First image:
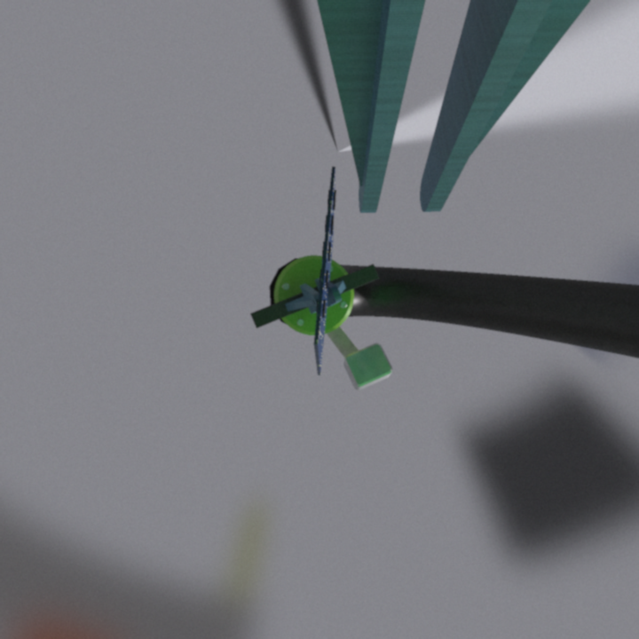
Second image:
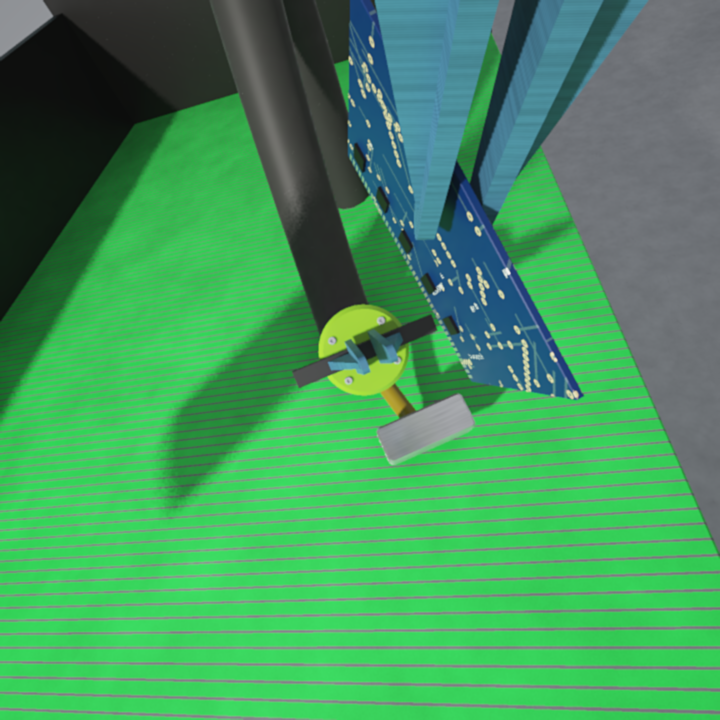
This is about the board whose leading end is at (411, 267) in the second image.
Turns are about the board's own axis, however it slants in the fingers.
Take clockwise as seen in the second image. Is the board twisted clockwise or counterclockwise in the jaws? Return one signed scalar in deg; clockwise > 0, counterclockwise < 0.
-28
